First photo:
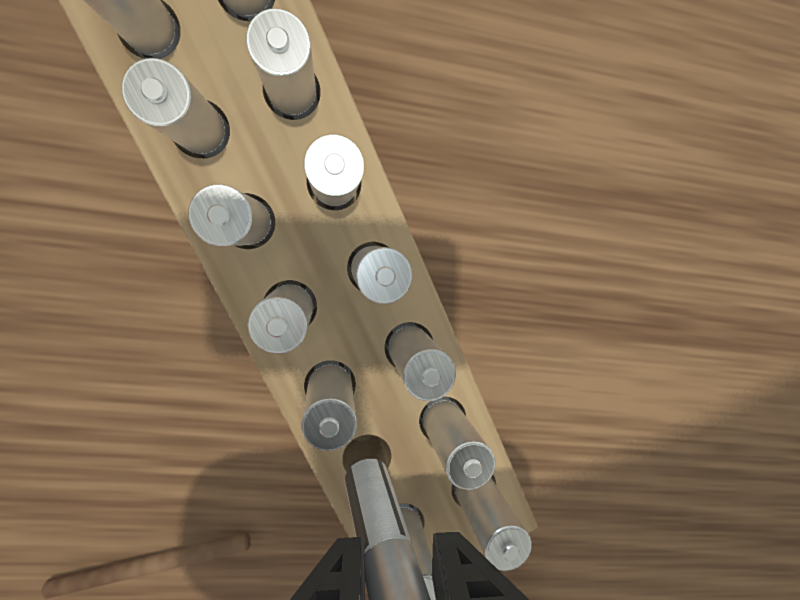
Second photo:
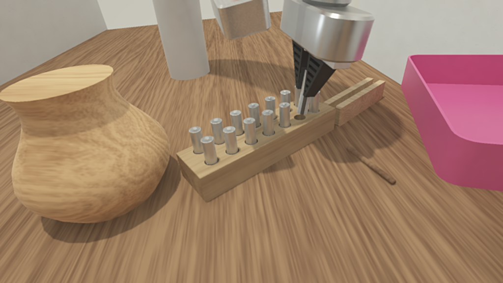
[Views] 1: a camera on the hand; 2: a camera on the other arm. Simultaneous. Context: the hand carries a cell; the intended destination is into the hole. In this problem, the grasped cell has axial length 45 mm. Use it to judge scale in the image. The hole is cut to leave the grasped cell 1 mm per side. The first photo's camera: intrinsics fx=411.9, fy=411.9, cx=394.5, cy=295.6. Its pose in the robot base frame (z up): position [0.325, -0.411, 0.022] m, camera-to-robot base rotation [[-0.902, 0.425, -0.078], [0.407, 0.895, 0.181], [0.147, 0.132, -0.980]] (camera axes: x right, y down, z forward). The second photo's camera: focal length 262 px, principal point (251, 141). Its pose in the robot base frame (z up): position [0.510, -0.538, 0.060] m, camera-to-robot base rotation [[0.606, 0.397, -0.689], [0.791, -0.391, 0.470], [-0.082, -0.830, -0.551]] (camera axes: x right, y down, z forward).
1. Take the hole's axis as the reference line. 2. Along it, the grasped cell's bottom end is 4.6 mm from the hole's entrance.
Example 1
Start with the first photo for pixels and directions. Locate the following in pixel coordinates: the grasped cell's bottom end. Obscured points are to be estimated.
(365, 475)
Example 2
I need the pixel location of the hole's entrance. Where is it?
(367, 457)
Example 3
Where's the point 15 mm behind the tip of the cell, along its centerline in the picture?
(380, 528)
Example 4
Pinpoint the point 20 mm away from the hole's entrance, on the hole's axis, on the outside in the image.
(374, 508)
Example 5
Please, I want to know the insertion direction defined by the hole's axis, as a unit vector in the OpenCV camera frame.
[-0.15, -0.13, 0.98]
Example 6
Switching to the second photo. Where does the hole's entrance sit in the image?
(299, 117)
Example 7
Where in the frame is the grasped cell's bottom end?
(301, 113)
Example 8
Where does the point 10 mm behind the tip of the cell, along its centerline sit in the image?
(303, 104)
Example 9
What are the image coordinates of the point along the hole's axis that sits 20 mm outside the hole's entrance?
(300, 99)
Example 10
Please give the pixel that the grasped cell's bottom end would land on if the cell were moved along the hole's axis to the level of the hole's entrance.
(301, 117)
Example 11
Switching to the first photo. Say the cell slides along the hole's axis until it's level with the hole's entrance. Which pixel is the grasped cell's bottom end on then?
(364, 464)
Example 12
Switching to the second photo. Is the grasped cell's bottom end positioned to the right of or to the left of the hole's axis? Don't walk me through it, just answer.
Right
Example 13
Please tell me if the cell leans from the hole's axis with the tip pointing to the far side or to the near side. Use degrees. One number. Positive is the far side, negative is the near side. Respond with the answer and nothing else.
-12
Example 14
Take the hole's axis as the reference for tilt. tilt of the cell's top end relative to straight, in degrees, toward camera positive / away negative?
-12°
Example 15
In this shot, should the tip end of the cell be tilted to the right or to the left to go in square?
It should be tilted to the right.
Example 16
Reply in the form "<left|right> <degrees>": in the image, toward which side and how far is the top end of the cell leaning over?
right 10
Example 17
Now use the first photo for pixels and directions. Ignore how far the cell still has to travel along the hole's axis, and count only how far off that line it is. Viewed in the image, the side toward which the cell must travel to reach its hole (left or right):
Right
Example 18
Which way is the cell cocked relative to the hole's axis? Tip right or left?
Left
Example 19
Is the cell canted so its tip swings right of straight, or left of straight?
Left
